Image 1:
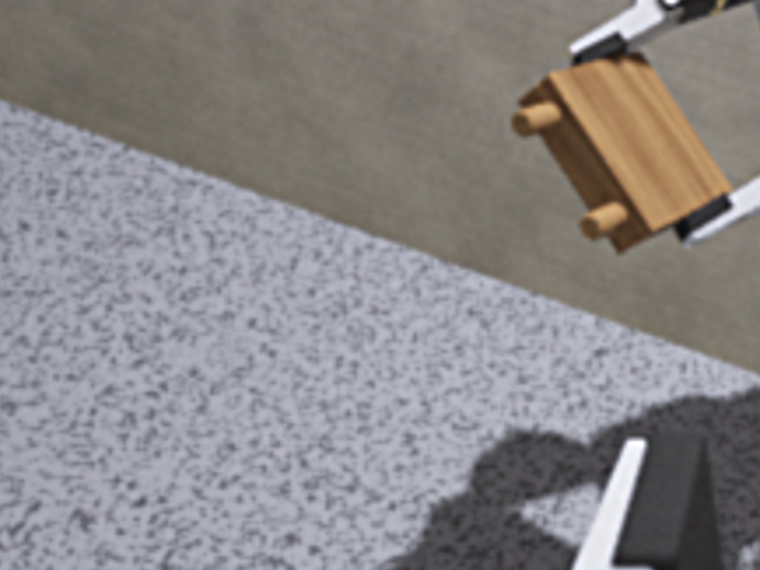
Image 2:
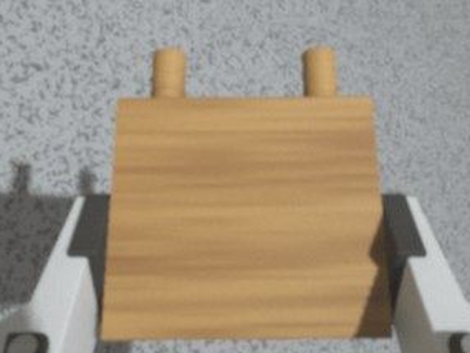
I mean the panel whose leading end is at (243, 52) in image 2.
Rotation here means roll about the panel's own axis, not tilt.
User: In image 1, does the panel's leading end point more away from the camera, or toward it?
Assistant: toward
